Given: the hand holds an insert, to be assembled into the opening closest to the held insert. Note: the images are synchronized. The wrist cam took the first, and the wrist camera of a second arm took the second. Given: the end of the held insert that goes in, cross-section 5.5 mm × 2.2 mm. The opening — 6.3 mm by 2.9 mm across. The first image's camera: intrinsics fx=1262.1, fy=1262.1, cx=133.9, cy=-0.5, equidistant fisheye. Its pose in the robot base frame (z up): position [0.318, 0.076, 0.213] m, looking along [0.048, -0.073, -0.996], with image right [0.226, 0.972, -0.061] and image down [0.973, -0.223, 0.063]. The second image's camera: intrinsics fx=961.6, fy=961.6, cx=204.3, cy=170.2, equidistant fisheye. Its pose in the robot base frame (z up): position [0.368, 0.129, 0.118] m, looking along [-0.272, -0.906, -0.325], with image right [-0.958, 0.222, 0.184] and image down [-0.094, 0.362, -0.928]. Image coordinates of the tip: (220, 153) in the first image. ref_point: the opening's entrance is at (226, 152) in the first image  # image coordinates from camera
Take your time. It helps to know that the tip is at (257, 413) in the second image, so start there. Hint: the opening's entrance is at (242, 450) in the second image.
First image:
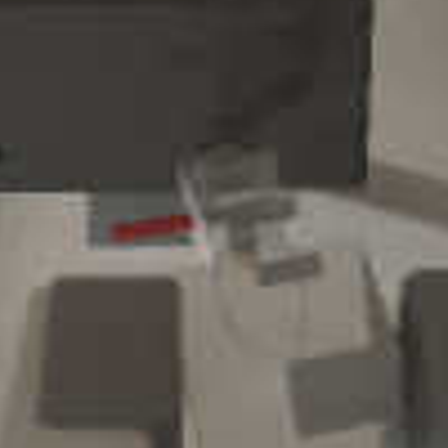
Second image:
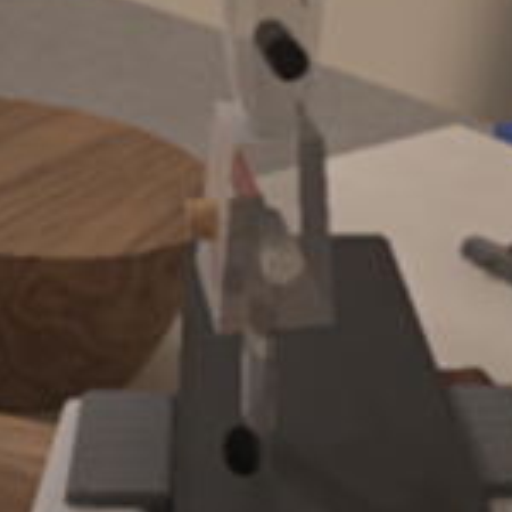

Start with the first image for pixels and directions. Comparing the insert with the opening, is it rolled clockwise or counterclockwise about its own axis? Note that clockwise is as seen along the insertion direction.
counterclockwise
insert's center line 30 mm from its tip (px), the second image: (270, 32)
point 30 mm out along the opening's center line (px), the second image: (250, 72)
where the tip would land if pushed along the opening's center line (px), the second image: (255, 443)
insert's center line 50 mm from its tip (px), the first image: (292, 398)
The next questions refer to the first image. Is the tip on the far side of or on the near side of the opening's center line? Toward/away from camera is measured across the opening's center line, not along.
near side
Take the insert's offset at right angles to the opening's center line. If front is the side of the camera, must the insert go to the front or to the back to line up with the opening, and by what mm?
To the back, 1.2 mm.
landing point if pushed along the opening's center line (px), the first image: (219, 143)
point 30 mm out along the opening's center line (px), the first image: (243, 273)
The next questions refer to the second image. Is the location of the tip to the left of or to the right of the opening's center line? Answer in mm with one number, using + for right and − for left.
+1.0
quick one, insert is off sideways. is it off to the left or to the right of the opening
to the right
